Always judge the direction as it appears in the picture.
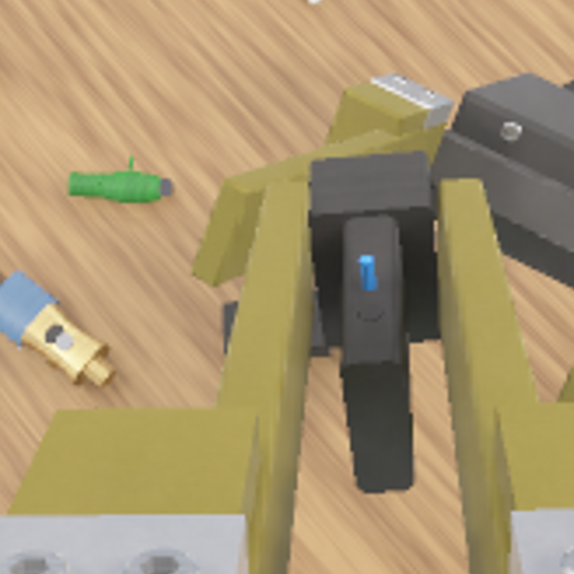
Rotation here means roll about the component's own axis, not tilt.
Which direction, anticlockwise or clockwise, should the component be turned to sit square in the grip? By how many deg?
5° clockwise

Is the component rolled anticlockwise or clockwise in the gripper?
Anticlockwise
